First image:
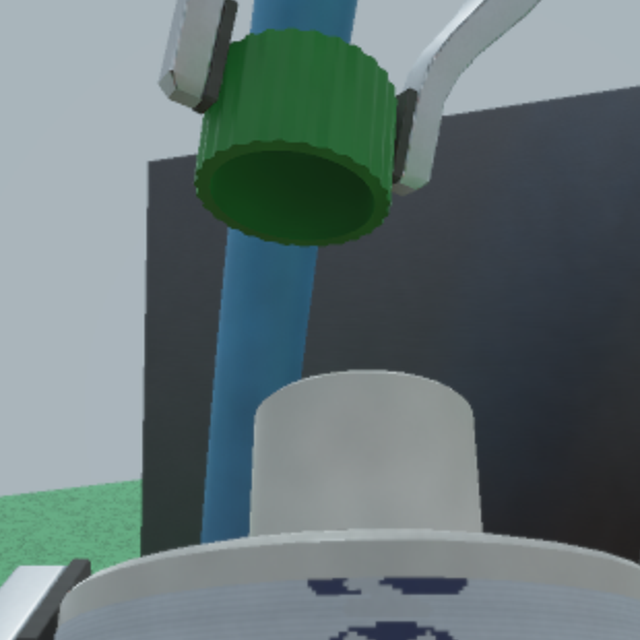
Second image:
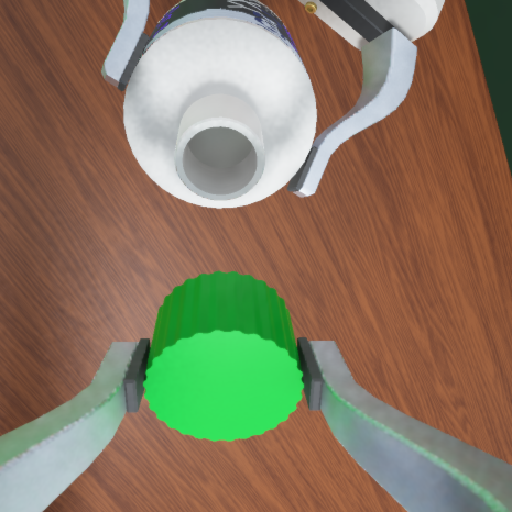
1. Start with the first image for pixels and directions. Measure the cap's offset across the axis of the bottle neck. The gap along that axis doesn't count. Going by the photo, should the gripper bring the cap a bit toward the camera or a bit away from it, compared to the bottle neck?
A bit toward the camera, 17 mm.
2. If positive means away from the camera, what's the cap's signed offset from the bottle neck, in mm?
+17 mm
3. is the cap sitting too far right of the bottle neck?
no
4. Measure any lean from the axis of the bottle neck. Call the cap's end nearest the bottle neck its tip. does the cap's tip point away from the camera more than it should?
yes
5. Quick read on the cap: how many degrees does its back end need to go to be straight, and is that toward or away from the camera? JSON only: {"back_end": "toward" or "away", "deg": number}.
{"back_end": "away", "deg": 8}
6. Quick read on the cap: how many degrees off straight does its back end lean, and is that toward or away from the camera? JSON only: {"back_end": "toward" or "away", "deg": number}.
{"back_end": "toward", "deg": 8}
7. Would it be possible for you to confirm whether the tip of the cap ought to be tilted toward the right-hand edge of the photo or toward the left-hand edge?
It ought to be tilted toward the right-hand edge.
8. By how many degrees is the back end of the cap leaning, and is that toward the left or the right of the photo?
4°, toward the right.
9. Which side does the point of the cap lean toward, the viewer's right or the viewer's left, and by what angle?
The viewer's left, 4°
